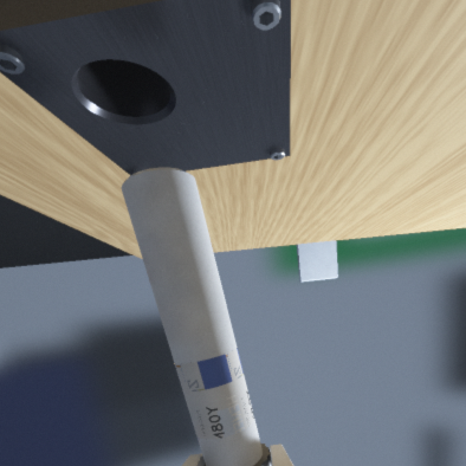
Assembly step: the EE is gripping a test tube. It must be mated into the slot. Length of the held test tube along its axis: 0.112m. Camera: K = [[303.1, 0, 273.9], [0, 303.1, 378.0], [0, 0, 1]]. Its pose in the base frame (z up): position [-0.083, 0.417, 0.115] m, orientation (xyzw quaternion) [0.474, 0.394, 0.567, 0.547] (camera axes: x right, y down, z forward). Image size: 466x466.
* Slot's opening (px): [127, 96]
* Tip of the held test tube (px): [158, 182]
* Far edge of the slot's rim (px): [132, 121]
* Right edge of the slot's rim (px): [171, 100]
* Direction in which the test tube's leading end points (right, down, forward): [-0.21, -0.94, -0.26]
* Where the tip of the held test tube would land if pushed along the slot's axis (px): [144, 100]
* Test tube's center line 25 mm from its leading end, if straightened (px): [173, 267]
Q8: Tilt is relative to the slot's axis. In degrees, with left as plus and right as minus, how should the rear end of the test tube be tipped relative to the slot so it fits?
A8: +6.0°
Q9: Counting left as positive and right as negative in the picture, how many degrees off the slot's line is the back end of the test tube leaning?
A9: -6.0°
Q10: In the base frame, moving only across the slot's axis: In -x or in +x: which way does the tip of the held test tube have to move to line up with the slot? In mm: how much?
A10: 2.7 mm -x
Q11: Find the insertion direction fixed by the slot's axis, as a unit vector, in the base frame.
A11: [0.00, 0.00, -1.00]
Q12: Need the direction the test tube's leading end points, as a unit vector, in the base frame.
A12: [-0.02, -0.10, -0.99]
